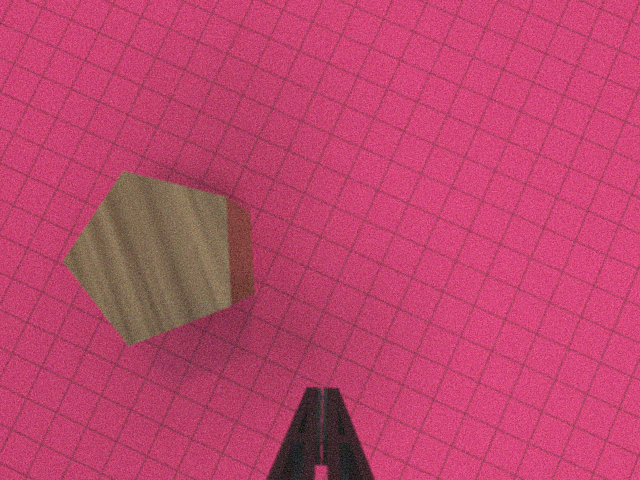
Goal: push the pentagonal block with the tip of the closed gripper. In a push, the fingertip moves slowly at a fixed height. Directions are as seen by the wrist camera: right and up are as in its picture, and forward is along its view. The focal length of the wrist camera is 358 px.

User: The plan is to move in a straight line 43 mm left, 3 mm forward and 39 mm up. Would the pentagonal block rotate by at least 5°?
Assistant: No

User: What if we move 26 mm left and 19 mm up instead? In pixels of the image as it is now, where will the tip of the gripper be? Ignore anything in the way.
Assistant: (244, 343)

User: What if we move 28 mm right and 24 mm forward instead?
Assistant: (391, 372)
